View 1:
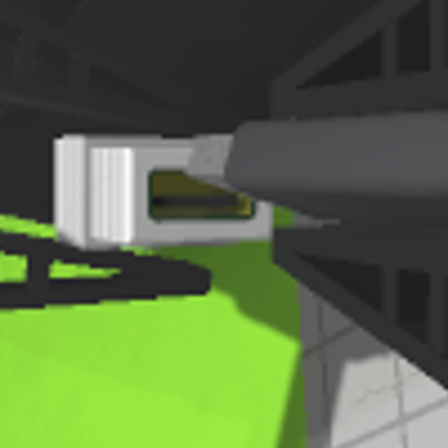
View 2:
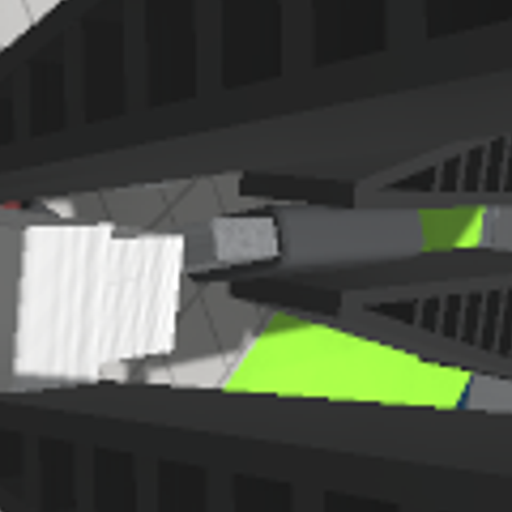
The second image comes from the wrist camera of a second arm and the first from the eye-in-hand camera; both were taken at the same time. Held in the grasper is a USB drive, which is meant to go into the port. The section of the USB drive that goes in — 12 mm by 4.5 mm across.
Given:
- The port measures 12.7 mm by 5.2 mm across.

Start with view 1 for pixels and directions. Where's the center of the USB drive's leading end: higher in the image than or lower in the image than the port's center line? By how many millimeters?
2.6 mm higher

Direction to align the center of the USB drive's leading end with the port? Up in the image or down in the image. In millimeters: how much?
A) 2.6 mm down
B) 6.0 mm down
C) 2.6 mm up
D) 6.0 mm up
A

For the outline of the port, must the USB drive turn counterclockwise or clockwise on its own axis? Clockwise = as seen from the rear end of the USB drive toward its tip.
counterclockwise

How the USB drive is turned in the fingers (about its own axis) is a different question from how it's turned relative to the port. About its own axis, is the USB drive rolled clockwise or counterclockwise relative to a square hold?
clockwise
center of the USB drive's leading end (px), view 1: x=237, y=172
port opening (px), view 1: x=203, y=194
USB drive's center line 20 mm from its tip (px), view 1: x=325, y=172
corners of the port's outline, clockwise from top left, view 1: x=153, y=172, x=251, y=172, x=251, y=215, x=153, y=217
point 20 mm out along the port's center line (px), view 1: x=280, y=197
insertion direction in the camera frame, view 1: [-0.51, -0.01, 0.86]
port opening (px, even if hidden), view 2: x=104, y=278
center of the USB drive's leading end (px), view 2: x=168, y=249
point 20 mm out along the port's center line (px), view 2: x=215, y=269
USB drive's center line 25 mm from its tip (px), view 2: x=289, y=242
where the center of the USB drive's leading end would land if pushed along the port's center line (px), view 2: x=109, y=252
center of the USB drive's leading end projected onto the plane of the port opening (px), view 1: x=201, y=172
